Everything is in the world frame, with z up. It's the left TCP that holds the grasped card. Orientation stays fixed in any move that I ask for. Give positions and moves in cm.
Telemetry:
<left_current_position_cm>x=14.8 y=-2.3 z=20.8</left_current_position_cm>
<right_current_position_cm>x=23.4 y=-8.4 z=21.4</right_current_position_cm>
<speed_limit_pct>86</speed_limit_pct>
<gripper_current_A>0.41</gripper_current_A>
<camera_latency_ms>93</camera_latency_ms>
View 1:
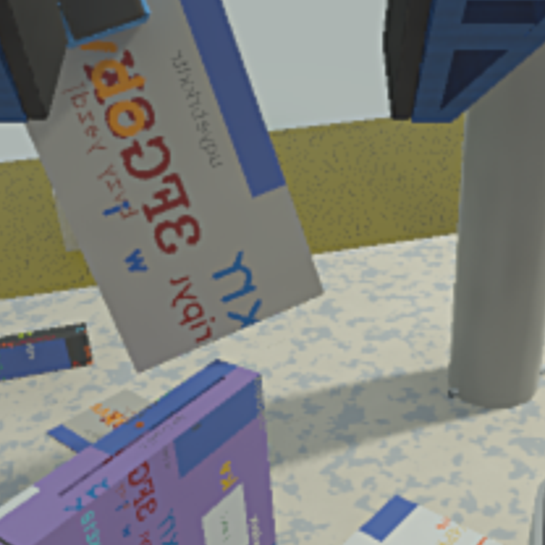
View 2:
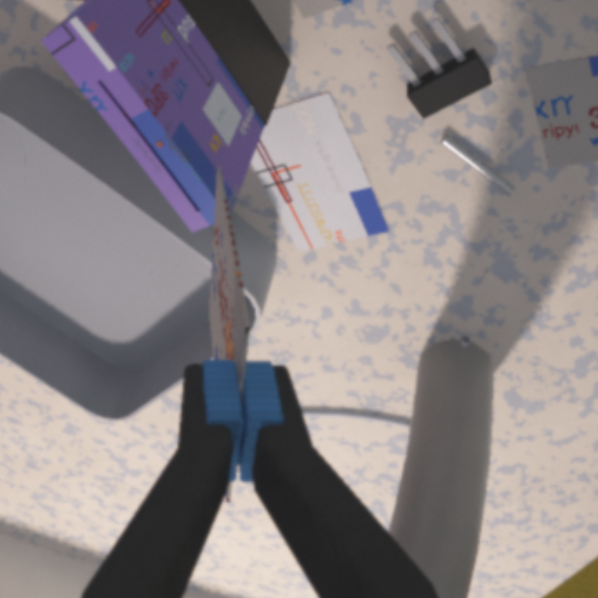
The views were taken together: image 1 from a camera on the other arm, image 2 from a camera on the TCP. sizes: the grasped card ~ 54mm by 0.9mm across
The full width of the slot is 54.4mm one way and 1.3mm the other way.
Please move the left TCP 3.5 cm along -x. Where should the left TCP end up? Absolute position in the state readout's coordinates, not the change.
x=11.3 y=-2.3 z=20.8

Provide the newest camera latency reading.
93 ms
